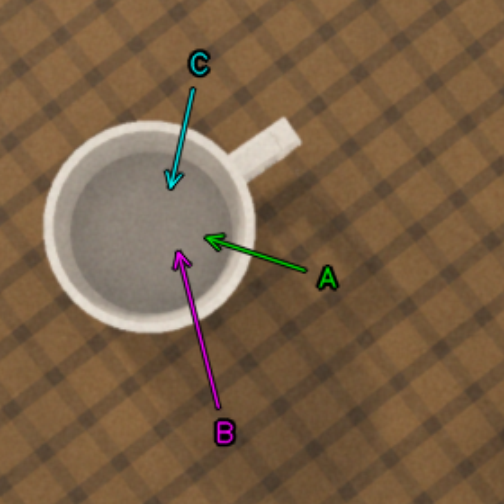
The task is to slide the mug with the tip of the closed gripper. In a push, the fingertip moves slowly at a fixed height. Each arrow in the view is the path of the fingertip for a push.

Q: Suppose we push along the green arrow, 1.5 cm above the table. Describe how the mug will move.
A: It slides along with almost no turn.
